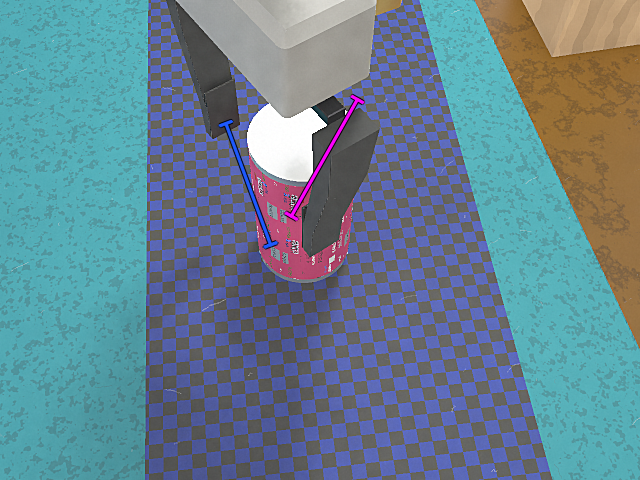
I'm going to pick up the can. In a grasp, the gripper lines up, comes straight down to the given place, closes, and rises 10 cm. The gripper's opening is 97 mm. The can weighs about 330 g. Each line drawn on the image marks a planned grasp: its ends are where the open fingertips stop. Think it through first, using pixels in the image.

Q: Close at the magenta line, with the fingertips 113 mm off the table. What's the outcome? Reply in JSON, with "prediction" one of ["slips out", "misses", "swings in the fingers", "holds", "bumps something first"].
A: Open fingertips: (291, 216) and (357, 99)
Way in: clear.
The fingers overlap it by 9 mm from their tips.
Width at the pads: 64 mm
Once gripped, the pads press on it about 5° from head-on.
Weight: about 330 g
Center of mass: (303, 195), 15 mm horizontally from the middle of where it's gripped
The pads can hold that.
Answer: {"prediction": "holds"}
